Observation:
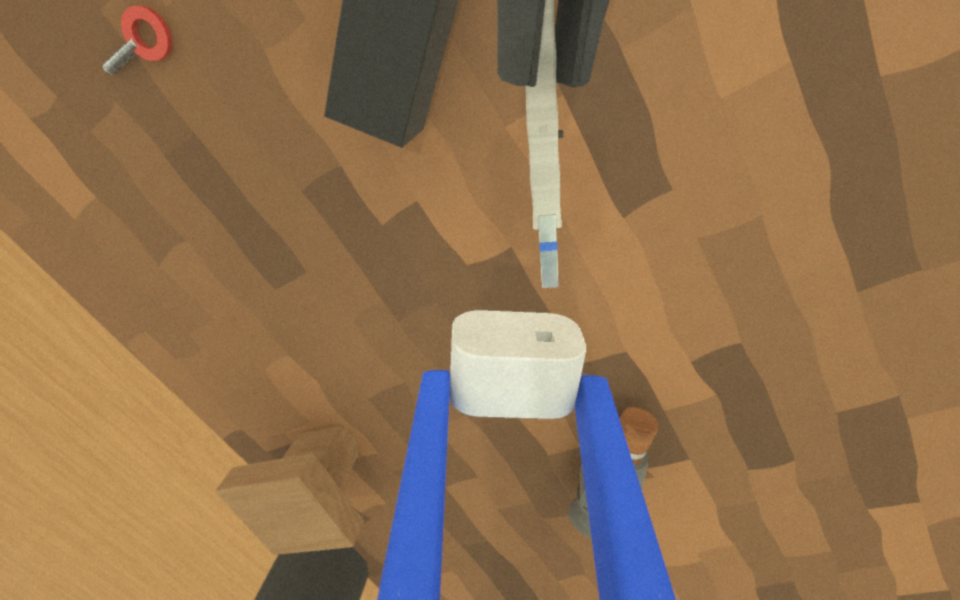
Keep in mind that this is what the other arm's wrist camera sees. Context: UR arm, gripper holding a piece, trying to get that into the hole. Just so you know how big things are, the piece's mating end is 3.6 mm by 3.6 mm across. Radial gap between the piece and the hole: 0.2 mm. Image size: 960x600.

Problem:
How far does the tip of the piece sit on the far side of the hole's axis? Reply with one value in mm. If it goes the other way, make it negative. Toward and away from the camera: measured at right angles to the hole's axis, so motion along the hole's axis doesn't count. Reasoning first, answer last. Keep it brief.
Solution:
Tip at (550,283), hole at (544,336)
Gap along the axis ≈ 12.0 mm
Pushed straight in, it lands at (543,329)
Its miss has a component of 6.8 px farther from the camera
Scale that way ≈ 2.4 px/mm
Offset = 6.8 / 2.4 = 2.8 mm
Answer: 2.8
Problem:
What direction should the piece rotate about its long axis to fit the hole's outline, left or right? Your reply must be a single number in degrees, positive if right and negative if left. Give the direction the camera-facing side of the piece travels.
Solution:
5
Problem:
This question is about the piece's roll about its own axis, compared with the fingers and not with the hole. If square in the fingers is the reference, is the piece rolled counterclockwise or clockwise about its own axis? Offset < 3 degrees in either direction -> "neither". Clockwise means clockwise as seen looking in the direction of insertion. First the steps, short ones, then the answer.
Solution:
Across its tip, its midline runs from (541,284) to (558,283)
Square in the fingers, that would run from (542,286) to (557,281)
So it's rolled about 28° clockwise
Answer: clockwise
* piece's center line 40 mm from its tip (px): (540,86)
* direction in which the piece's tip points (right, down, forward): [0.11, 0.85, 0.51]
